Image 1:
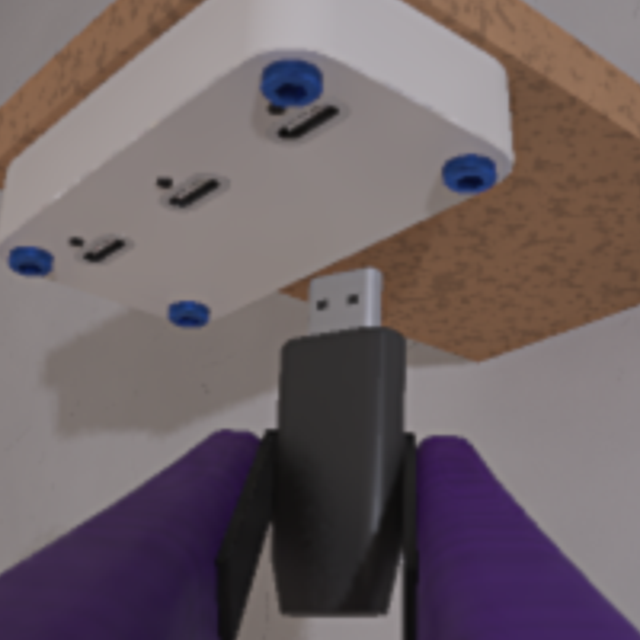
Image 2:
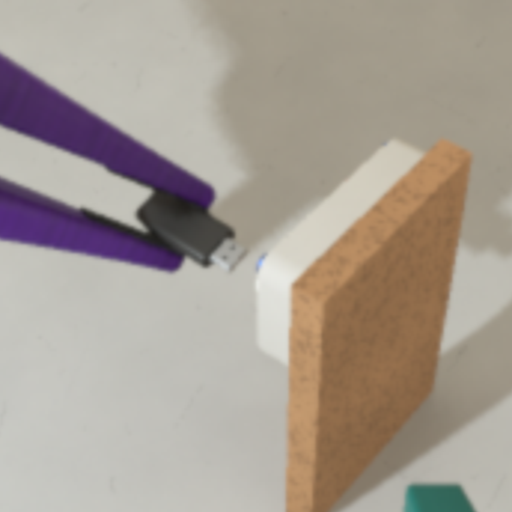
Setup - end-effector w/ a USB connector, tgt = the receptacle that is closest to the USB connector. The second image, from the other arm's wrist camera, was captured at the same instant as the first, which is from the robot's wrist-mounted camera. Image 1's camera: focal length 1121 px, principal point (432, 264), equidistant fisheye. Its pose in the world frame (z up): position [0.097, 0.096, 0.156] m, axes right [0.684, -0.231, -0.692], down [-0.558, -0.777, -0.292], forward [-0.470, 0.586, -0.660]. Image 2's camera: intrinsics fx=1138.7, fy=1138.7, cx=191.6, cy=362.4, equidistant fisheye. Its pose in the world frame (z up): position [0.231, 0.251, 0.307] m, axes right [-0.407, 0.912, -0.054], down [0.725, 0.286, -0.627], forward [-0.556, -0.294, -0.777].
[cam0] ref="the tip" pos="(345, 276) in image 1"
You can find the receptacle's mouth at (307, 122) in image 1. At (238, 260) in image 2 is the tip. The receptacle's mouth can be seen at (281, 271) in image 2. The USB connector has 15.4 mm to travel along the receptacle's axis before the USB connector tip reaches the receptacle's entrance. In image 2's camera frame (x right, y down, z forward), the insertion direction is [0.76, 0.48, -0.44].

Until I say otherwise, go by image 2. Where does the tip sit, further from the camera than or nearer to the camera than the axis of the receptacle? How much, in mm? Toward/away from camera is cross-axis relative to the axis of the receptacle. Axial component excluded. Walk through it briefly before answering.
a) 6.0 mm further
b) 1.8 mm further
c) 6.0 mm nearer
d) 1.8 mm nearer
Image 2: tip at (238, 260), receptacle at (281, 271)
Image 1: tip at (345, 276), receptacle at (307, 122)
Let g be the gap along the axis, d the offset away from image 2's camera, and s the offset downward in image 2
s ≈ 3.0 mm
In image 2 it looks 11.5 mm out along the axis: 0.91 g - 0.41 d = 11.5
In image 1 it looks 15.7 mm out along the axis: 0.84 g + 0.53 d - 0.13 s = 15.7
Solving: g = 15.4 mm, d = 6.0 mm
Final answer: a

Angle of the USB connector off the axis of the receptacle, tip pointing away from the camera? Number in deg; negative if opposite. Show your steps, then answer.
Tip at (238, 260)
30 mm back along its center line: (159, 211)
If it were straight, that would be at (155, 214)
The difference has a component of 1.9 px further from the camera
At about 1.84 px/mm, that's 1.9 / 1.84 = 1.0 mm
Its rear end leans asin(1.0 / 30) = 2° that way, so its tip points nearer to the camera
Final answer: -2

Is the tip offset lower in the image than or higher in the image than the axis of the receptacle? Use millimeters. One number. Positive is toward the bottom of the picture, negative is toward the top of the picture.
3.0

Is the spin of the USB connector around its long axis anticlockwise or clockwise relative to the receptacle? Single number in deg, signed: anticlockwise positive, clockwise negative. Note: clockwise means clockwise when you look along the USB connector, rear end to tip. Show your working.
Across its tip, its midline runs from (229, 271) to (248, 250)
Matched to the receptacle, that would run from (228, 269) to (248, 252)
So it's rolled about 17° clockwise
Final answer: -17

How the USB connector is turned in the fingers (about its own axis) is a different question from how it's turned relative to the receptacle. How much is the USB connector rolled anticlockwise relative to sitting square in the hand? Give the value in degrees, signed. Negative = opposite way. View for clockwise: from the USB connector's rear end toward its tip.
29

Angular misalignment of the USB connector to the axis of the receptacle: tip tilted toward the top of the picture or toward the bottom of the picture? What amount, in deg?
Down, 3°
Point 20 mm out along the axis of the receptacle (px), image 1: (303, 295)
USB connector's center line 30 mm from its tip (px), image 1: (334, 567)
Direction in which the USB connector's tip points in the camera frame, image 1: [0.01, -0.92, 0.39]
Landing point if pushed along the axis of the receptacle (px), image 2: (284, 286)
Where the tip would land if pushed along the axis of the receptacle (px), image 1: (346, 148)

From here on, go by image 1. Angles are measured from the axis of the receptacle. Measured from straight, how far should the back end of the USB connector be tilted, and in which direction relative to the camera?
3°, toward the camera

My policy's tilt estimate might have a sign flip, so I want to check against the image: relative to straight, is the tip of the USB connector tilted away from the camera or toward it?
The tip is tilted toward the camera.

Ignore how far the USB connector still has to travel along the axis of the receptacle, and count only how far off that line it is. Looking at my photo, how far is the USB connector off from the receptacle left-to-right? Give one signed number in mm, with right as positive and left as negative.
+4.2 mm

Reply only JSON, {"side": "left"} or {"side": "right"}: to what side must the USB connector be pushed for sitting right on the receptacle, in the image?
{"side": "left"}
